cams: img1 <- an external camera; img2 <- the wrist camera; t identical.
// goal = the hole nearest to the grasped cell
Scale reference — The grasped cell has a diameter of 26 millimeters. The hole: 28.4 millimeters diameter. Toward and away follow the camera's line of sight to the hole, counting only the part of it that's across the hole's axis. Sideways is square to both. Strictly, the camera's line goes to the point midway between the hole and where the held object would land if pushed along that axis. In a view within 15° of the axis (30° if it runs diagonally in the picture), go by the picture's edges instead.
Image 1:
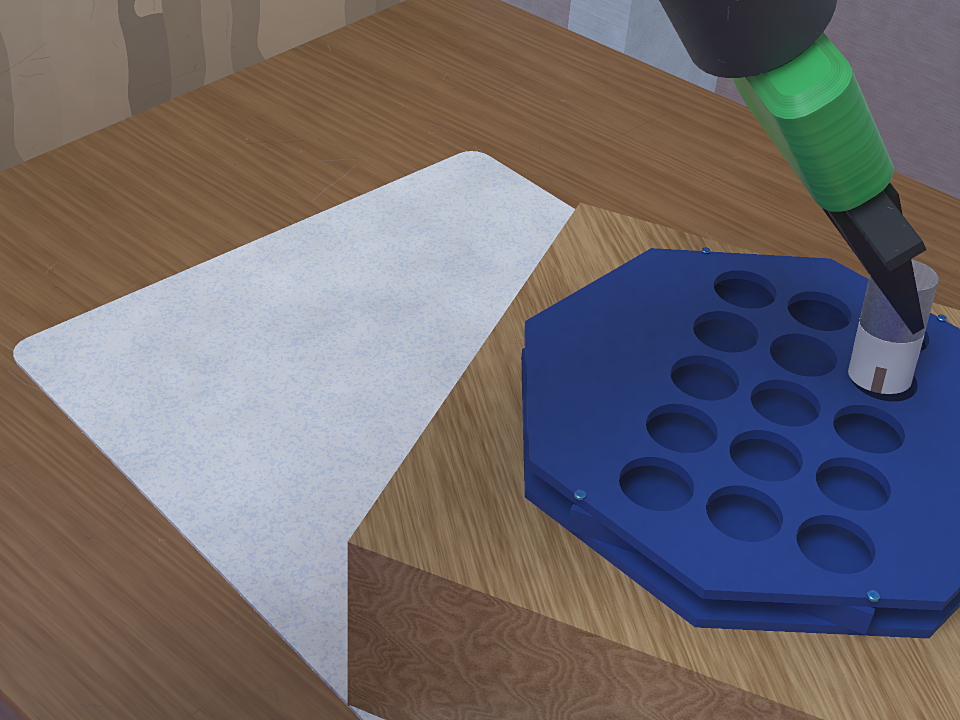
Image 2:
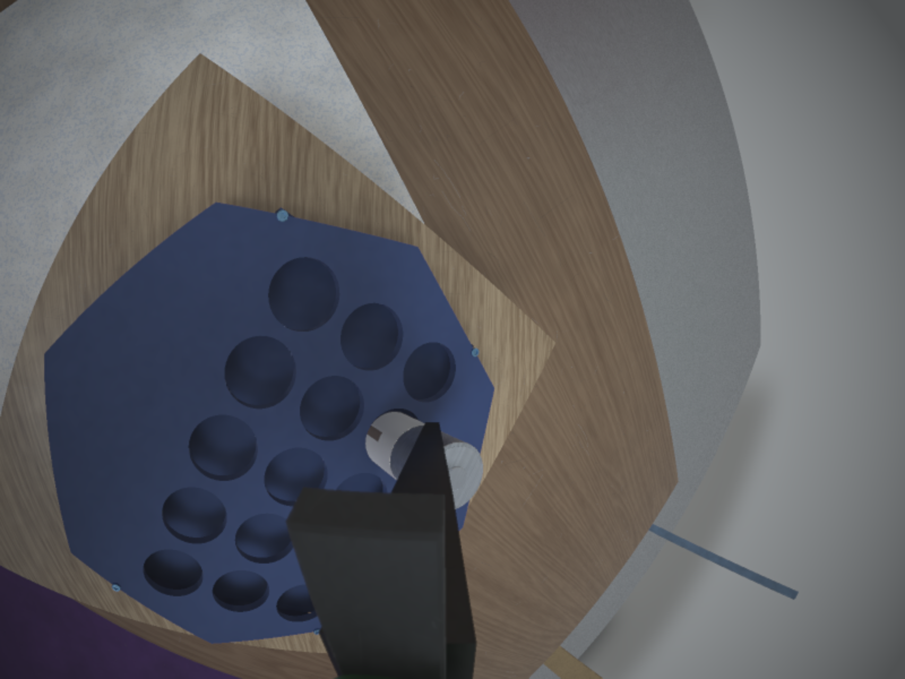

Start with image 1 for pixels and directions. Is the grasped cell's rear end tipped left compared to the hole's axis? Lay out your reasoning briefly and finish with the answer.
Tip at [879, 376]
30 mm back along its center line: [894, 315]
If it were straight, that would be at [898, 320]
The difference has a component of 5.8 px left
At about 2.58 px/mm, that's 5.8 / 2.58 = 2.2 mm
Its rear end leans asin(2.2 / 30) = 4° that way, so its tip points right
So: Yes

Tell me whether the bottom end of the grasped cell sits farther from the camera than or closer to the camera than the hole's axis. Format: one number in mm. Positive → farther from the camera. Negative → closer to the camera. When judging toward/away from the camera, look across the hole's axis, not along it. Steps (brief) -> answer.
Image 1: tip at [879, 376], hole at [883, 378]
Image 2: tip at [392, 439], hole at [394, 437]
Let g be the gap along the axis, d the offset away from image 1's camera, and s the offset to the right in image 1
s ≈ -1.6 mm
In image 1 it looks 0.5 mm out along the axis: 0.79 g + 0.61 d = 0.5
In image 2 it looks 1.5 mm across the axis (down is positive): -0.98 d - 0.19 s = 1.5
Solving: g = 1.6 mm, d = -1.2 mm
So: -1.2

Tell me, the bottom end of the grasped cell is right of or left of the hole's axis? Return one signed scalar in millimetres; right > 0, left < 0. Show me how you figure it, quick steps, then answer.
Tip at [879, 376], hole at [883, 378]
Gap along the axis ≈ 1.5 mm
Pushed straight in, it lands at [878, 379]
Its miss has a component of 4.1 px left
Scale that way ≈ 2.49 px/mm
Offset = 4.1 / 2.49 = 1.6 mm
So: -1.6

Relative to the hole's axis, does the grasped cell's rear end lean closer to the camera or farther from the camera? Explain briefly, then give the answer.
Tip at [879, 376]
30 mm back along its center line: [894, 315]
If it were straight, that would be at [898, 320]
The difference has a component of 3.6 px farther from the camera
At about 1.43 px/mm, that's 3.6 / 1.43 = 2.5 mm
Its rear end leans asin(2.5 / 30) = 5° that way, so its tip points closer to the camera
So: Farther
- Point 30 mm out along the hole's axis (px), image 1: [902, 322]
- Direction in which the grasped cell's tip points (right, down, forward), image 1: [-0.03, 0.83, 0.55]
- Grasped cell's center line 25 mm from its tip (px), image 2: [419, 456]
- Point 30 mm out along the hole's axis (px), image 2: [428, 465]
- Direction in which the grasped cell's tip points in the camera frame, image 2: [-0.55, -0.08, 0.83]
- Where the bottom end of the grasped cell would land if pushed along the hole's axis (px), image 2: [390, 438]

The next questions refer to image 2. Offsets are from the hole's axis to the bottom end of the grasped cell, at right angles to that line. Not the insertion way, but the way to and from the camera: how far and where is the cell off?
1.4 mm too close to the camera

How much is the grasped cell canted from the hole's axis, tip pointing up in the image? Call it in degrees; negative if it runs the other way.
-4

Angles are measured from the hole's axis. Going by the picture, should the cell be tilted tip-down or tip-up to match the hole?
tip-up
